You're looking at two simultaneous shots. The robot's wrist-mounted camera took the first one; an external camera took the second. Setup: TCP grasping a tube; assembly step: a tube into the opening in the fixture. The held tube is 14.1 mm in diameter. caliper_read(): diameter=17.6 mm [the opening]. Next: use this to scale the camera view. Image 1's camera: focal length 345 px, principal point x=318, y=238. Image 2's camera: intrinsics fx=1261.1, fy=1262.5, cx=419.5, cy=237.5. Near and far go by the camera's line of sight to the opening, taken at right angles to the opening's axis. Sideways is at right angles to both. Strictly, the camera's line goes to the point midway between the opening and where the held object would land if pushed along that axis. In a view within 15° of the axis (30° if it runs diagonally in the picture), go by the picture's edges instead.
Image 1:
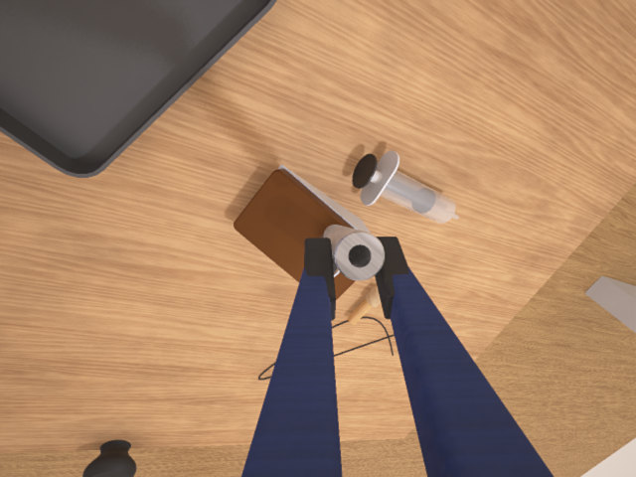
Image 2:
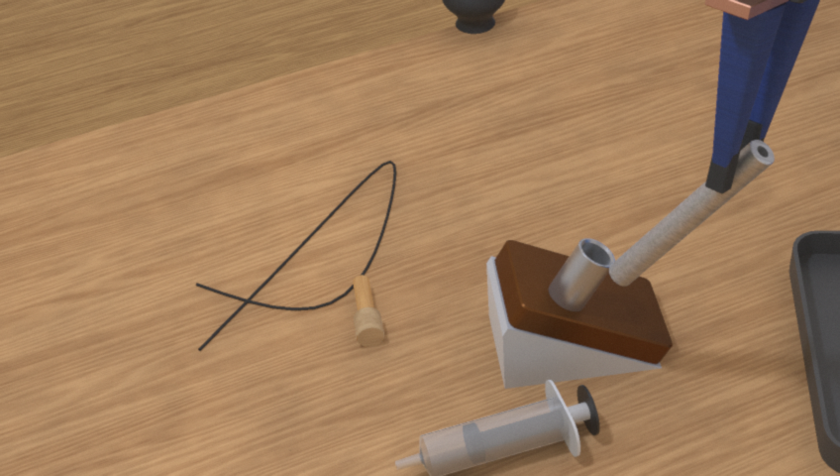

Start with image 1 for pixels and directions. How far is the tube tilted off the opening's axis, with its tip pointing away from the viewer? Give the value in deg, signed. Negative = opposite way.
+14.7
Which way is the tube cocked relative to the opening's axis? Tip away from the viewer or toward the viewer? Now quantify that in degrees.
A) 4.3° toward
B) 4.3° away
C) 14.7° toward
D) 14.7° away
D
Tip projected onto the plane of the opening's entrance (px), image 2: x=616, y=279
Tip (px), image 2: x=620, y=274
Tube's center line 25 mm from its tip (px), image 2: x=647, y=250
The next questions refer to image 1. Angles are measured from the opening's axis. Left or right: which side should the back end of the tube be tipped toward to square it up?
Left
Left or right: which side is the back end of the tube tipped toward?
Right
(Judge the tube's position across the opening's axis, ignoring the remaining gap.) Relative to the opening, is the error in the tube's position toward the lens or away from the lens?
Toward the lens
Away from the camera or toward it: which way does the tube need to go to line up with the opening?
away
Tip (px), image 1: x=335, y=236
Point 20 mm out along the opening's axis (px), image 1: x=320, y=274
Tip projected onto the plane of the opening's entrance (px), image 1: x=335, y=234
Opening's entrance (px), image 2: x=597, y=252
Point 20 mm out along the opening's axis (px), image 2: x=616, y=225
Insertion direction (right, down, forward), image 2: [-0.42, 0.72, 0.56]
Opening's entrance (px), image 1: x=324, y=262
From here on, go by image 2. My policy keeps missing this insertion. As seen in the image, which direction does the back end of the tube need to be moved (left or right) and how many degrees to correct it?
Left, 9.8 degrees
